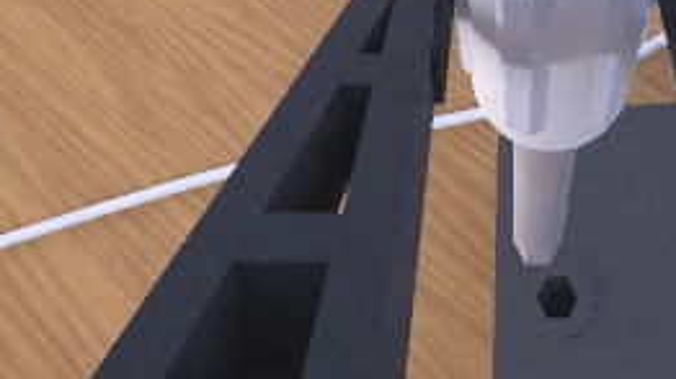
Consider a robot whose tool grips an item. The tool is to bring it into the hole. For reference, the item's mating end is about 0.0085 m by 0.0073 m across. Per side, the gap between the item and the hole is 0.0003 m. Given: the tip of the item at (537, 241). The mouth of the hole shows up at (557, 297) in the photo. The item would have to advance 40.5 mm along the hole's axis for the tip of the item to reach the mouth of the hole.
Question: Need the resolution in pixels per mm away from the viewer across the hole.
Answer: 5.3
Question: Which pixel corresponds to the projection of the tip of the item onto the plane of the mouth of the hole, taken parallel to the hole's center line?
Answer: (559, 307)
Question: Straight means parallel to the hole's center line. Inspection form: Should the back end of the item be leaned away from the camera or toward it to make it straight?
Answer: The back end should be leaned 8° away from the camera.
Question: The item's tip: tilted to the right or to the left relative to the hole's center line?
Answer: Left
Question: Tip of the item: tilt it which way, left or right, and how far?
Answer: 5° to the right
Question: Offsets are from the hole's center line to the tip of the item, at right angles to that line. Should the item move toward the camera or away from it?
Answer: away
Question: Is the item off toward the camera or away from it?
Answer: toward
